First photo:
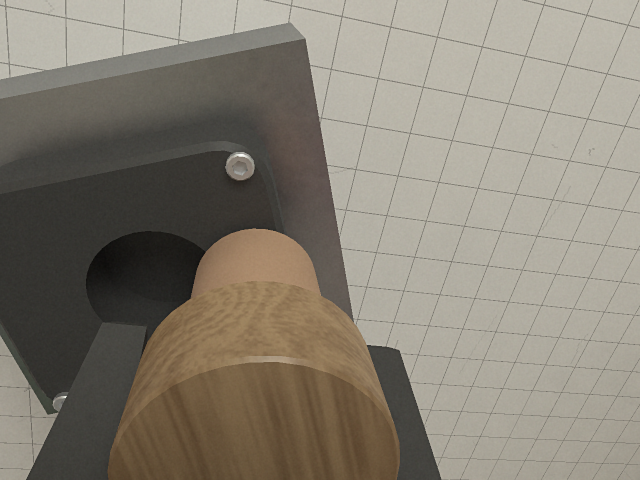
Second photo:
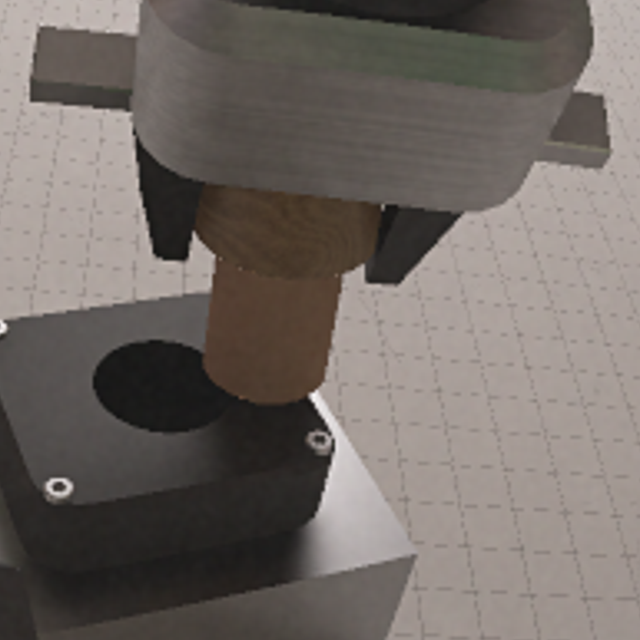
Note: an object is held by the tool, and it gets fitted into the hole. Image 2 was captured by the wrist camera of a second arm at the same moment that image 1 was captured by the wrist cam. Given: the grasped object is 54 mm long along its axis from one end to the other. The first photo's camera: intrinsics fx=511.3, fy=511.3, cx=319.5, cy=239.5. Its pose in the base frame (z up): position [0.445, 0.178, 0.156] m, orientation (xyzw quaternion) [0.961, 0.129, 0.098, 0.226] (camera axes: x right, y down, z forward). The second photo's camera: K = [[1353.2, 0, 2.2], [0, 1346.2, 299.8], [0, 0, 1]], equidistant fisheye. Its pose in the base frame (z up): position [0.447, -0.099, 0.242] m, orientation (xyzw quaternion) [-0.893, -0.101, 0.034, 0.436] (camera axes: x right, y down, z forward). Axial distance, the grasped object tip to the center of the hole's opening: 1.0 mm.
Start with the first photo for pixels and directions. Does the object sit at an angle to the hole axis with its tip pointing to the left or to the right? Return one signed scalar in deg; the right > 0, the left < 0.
1
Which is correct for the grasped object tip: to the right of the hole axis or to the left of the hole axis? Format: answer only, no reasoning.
right
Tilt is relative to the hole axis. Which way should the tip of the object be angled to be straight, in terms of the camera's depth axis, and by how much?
Toward the camera, 4°
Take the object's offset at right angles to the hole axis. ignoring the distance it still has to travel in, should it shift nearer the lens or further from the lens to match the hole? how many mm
further from the lens, 5.8 mm
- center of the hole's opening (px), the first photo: [156, 290]
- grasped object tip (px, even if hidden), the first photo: [256, 279]
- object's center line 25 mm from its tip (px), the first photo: [257, 345]
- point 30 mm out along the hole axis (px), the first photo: [128, 388]
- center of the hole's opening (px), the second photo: [162, 384]
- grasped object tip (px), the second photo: [263, 372]
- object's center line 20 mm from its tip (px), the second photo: [275, 293]
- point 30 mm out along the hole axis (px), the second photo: [178, 268]
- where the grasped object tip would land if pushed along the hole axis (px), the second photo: [262, 375]
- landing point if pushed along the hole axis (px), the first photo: [256, 277]
